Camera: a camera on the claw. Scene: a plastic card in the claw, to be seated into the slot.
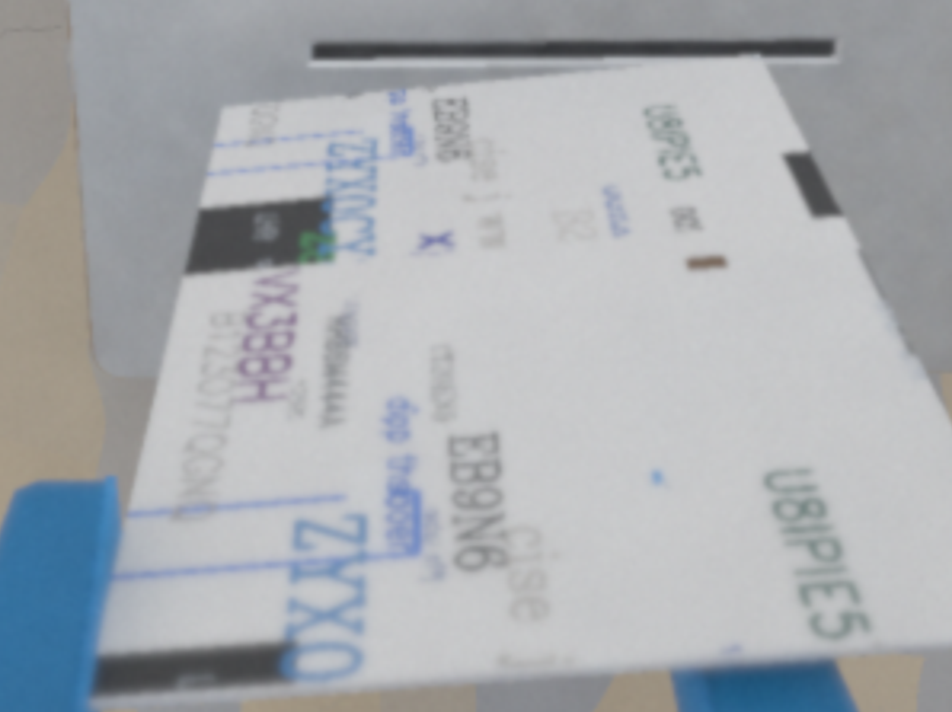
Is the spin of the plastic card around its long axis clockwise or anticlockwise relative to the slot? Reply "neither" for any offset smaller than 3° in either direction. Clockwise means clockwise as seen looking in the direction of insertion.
Anticlockwise
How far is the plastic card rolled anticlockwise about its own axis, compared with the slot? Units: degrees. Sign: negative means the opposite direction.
6.5
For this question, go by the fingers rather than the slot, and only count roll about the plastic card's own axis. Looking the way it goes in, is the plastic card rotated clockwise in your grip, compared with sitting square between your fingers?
No
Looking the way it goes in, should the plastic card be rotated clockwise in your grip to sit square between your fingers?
Yes
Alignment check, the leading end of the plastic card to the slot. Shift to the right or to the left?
Right
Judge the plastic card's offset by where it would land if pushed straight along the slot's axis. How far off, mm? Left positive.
9 mm
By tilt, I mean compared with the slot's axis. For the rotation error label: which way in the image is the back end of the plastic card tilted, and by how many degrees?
Left, 2.2°
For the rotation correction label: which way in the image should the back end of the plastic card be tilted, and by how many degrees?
Right, 2.2°
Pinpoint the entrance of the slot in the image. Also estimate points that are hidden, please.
[574, 52]
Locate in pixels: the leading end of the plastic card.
[488, 84]
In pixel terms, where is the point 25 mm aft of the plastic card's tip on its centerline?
[501, 193]
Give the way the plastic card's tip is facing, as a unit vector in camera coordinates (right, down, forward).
[0.03, -0.40, 0.91]
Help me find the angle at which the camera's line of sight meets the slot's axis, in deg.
22.0
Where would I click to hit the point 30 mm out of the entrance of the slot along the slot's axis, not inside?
[618, 170]
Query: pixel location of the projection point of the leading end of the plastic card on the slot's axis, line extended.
[584, 78]
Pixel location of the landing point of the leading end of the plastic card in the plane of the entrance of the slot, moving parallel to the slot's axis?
[482, 58]
